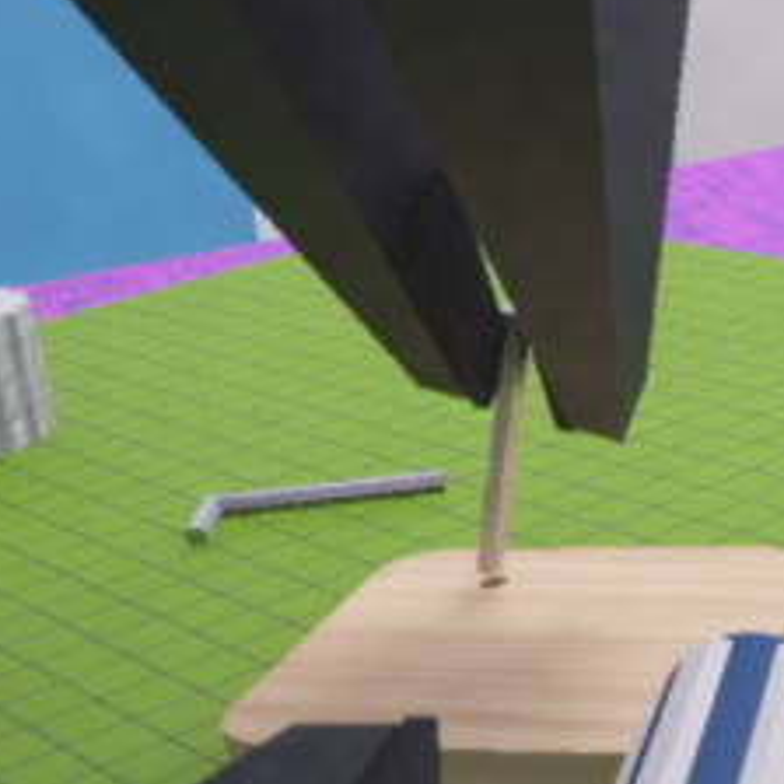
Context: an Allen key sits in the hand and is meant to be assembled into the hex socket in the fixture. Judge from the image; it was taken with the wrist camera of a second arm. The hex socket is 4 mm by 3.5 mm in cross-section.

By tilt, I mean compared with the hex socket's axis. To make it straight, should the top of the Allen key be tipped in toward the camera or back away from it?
It should be tipped 11 degrees back away from the camera.
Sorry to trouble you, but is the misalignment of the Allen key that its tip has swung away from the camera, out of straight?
Yes
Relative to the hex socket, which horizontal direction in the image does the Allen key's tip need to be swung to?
Right
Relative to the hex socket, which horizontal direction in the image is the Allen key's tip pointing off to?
Left
